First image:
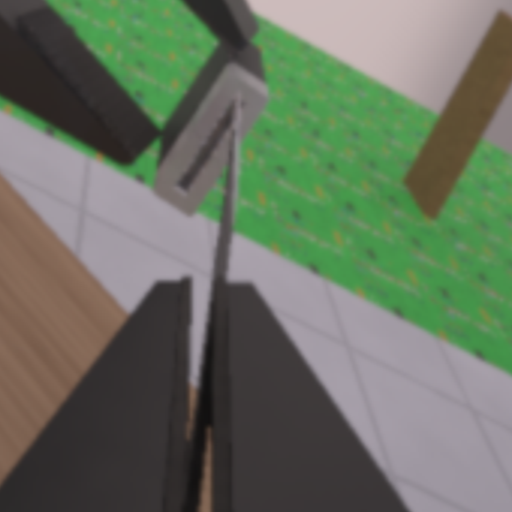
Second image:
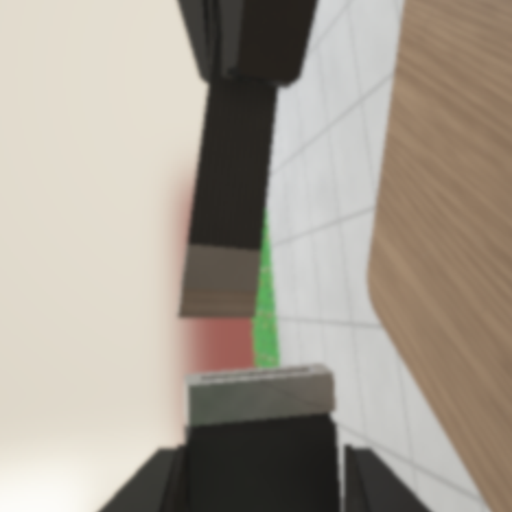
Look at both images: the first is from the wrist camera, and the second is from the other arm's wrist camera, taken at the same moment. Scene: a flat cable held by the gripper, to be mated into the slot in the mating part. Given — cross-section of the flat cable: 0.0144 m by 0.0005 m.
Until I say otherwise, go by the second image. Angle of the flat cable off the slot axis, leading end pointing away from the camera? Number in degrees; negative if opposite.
0

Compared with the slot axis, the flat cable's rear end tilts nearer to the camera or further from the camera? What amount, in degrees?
0°

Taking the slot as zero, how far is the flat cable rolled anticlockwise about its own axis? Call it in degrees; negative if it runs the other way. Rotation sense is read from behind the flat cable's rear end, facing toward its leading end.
32

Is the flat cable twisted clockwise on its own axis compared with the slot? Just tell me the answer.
No

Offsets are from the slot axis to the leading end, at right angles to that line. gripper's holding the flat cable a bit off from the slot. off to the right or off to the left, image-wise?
to the left

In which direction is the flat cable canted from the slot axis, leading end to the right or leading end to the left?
Left
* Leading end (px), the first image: (237, 139)
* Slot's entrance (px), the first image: (211, 145)
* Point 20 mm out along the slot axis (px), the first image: (210, 216)
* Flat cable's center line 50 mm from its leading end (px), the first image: (194, 480)
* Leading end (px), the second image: (217, 318)
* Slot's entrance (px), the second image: (257, 373)
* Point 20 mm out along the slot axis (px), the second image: (252, 230)
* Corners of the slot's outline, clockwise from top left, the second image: (203, 376), (308, 367), (311, 370), (203, 379)
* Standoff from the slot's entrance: 7.8 mm
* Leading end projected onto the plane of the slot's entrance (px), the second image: (218, 375)
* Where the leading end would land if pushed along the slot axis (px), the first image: (236, 116)

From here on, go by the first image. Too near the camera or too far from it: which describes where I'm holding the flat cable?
Too near the camera.

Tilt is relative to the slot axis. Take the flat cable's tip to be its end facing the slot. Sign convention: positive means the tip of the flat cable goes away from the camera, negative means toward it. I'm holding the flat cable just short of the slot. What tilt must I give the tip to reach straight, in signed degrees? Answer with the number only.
7

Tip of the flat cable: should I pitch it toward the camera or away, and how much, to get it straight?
Away, 7°

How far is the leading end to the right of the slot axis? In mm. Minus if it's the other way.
3.8
